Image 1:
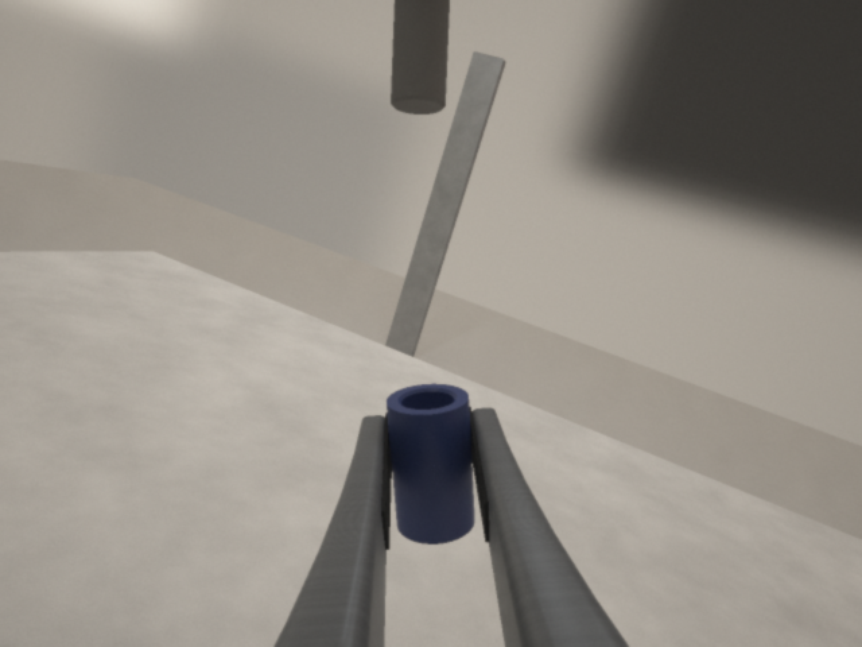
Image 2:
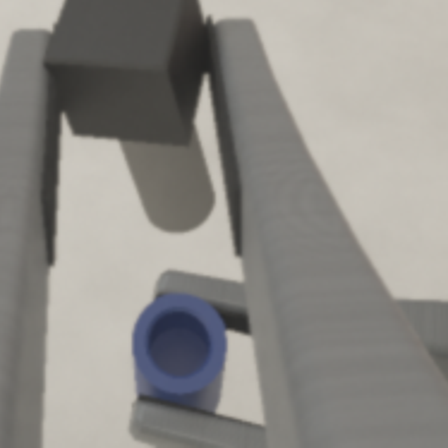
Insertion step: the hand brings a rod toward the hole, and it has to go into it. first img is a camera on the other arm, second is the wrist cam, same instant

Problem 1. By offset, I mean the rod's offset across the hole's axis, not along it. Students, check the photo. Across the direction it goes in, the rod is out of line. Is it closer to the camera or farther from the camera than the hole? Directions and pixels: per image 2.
Farther

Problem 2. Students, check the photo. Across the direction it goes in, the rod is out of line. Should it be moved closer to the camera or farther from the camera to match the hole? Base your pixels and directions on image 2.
Closer

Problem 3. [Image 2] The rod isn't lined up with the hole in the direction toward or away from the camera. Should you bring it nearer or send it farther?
Nearer

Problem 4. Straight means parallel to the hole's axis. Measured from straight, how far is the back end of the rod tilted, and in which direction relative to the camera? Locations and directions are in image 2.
8°, away from the camera

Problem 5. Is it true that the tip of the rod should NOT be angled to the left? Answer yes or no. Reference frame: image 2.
no

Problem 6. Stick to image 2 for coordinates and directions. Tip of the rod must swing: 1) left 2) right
1

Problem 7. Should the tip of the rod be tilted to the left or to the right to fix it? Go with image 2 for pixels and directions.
The tip should be tilted to the left.
